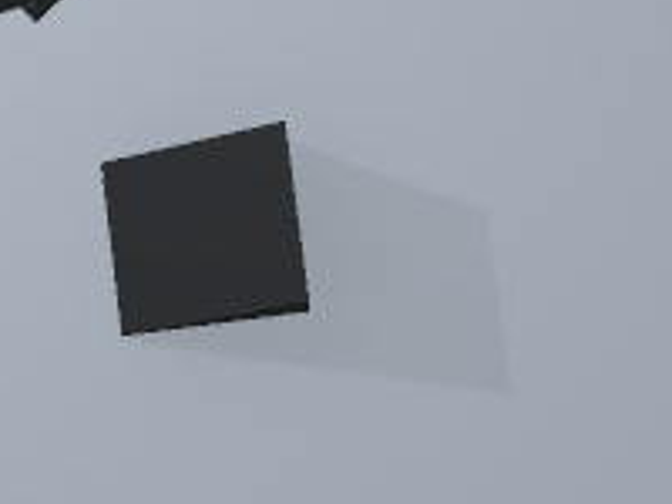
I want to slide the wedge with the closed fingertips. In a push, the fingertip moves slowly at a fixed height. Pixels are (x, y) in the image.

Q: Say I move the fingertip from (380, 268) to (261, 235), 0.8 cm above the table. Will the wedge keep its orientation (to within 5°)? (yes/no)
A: yes

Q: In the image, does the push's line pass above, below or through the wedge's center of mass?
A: Through it

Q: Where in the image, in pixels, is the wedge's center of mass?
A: (228, 229)

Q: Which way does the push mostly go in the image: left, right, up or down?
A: left
